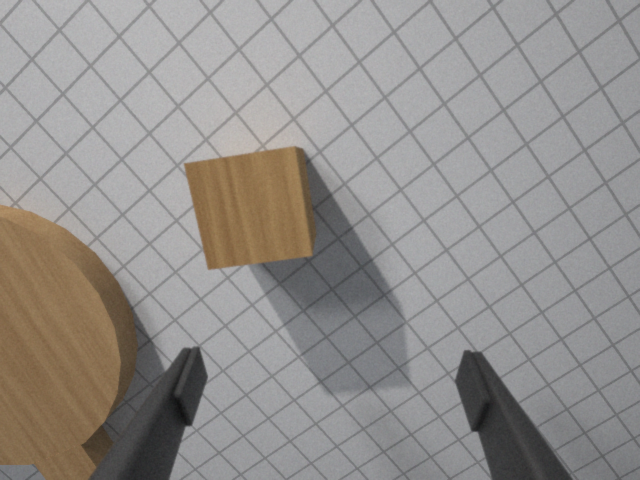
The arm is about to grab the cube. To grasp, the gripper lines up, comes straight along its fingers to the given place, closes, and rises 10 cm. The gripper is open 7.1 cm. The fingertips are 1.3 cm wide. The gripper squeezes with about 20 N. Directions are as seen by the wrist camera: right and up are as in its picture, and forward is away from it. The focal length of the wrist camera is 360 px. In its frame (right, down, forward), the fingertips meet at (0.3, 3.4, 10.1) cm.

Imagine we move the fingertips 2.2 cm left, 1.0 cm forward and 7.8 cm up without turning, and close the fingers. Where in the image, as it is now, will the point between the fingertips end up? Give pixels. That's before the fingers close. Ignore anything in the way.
(257, 99)

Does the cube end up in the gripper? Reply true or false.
false
